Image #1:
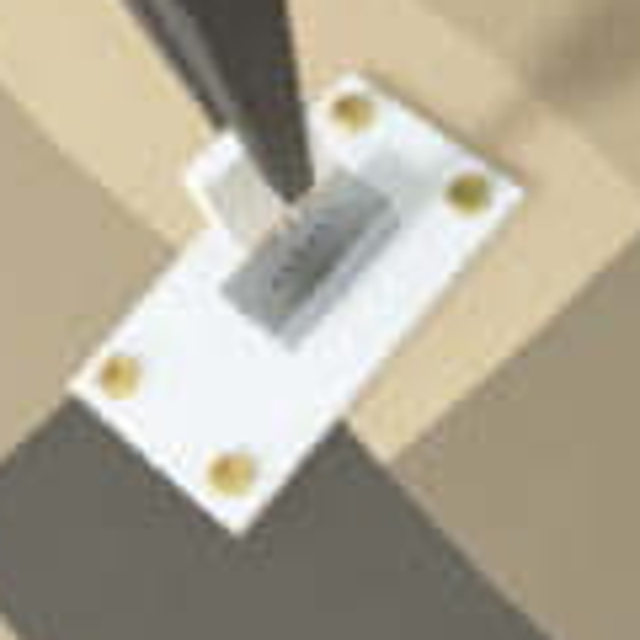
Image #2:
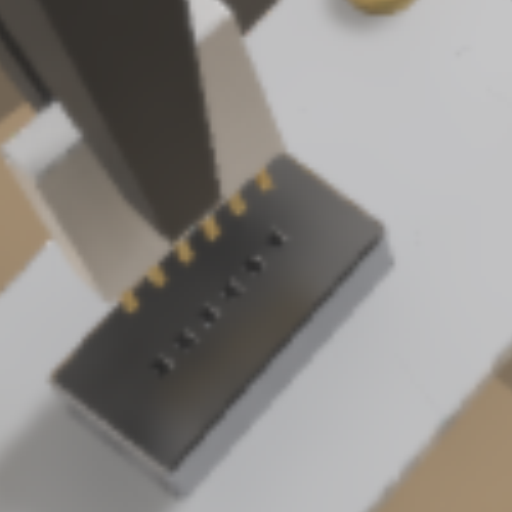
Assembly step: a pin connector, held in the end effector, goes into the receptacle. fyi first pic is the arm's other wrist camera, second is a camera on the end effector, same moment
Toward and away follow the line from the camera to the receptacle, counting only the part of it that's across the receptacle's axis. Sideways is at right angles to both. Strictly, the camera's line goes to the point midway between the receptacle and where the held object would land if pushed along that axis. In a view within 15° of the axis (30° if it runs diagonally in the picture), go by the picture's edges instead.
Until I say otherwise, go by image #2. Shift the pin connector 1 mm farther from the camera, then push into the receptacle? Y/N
No. That move goes the wrong way. Swing the pin connector's rear end 2° closer to the camera, pivoting on its tip. Roll it 6° counterclockwise, as seen from its rear end. Shift the pin connector 1 mm closer to the camera. Then push it straight in.
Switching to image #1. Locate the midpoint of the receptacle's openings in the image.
(305,246)
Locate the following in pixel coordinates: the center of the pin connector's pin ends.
(288,223)
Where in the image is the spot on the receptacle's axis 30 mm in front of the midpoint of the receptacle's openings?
(247,147)
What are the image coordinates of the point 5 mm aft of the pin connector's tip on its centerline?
(280,208)
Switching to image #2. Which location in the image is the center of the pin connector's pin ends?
(199,245)
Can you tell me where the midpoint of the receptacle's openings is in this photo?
(219,302)
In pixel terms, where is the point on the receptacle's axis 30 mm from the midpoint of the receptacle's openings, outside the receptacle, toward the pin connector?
(147,136)
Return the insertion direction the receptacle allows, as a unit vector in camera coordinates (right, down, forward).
[-0.04, 0.39, 0.92]
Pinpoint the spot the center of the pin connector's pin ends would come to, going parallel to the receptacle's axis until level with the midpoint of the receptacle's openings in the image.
(219,293)
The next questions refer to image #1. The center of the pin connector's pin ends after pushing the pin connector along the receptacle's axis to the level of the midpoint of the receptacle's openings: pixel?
(305,251)
